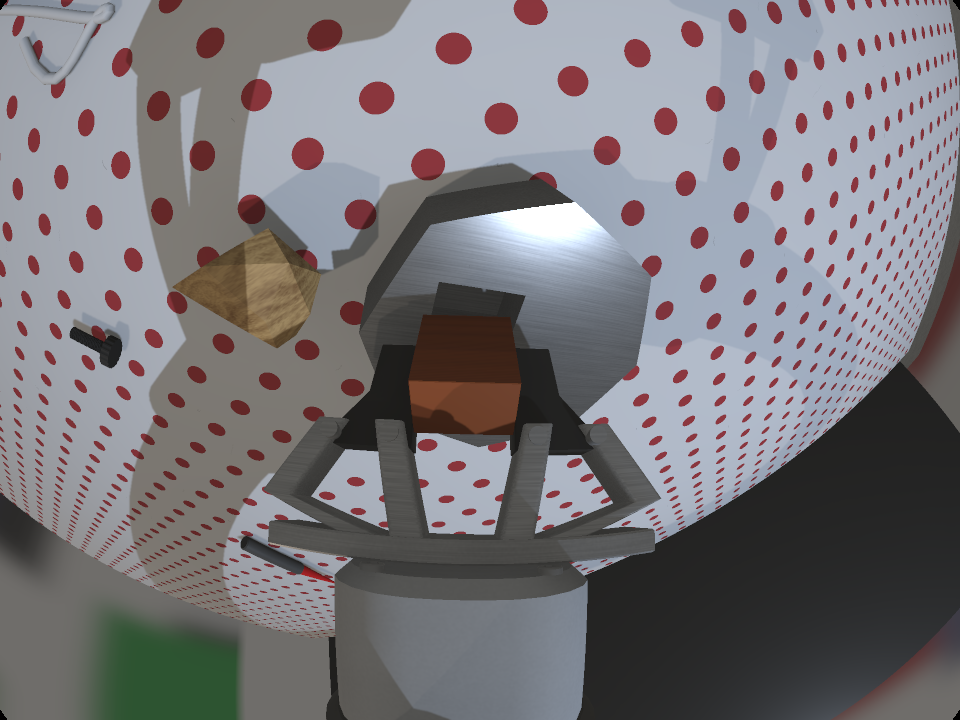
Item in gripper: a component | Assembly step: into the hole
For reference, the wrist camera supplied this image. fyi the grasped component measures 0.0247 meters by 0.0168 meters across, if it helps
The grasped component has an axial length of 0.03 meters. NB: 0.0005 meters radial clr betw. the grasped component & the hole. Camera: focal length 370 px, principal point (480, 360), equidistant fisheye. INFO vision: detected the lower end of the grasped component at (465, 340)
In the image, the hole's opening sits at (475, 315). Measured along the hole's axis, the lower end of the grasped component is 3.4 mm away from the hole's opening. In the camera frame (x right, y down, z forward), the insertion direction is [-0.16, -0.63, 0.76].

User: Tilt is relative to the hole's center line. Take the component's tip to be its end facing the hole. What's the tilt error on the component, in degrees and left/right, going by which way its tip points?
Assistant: 7.7° right

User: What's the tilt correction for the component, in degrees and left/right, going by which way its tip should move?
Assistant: 7.7° left

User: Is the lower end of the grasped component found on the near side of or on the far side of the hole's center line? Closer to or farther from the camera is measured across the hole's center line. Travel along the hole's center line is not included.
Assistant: far side

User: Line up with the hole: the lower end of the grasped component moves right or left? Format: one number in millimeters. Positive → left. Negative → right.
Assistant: -5

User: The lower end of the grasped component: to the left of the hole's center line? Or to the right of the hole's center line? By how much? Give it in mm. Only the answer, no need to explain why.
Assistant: left, 5 mm

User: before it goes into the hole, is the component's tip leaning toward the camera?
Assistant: no

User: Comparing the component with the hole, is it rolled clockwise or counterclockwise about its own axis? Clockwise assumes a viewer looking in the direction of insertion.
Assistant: counterclockwise

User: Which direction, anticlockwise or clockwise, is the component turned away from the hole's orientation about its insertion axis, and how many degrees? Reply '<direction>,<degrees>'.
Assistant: anticlockwise,12.1
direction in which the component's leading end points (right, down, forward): [-0.02, -0.59, 0.81]
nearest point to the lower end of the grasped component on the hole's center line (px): (477, 321)
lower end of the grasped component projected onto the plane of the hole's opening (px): (464, 333)
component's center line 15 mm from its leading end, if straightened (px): (473, 373)
